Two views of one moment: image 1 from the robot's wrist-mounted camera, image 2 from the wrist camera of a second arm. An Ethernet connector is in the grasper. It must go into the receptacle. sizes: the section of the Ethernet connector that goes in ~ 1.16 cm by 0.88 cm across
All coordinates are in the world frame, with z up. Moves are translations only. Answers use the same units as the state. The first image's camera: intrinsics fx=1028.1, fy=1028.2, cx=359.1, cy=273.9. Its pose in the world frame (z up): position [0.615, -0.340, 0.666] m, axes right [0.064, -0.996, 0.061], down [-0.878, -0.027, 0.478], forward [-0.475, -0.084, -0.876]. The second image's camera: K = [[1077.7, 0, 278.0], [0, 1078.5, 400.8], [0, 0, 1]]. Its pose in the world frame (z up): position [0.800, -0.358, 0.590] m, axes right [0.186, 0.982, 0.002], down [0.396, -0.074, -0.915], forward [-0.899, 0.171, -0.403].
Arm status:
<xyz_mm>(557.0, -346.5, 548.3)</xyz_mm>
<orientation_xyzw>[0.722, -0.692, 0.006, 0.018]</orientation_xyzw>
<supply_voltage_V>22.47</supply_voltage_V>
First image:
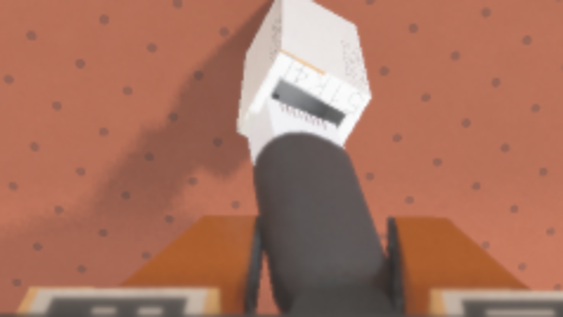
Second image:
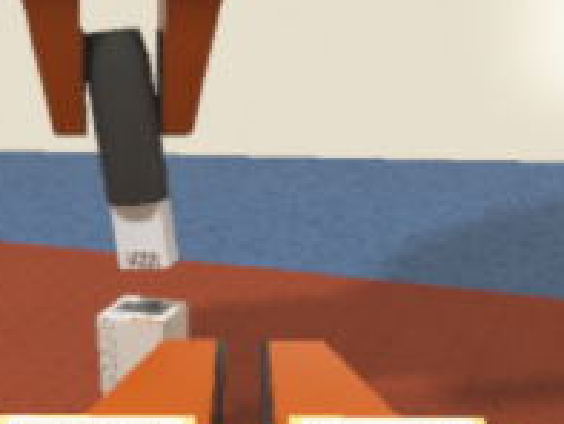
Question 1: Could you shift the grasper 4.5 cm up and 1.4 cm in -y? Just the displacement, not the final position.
(0.0, -14.0, 45.0)
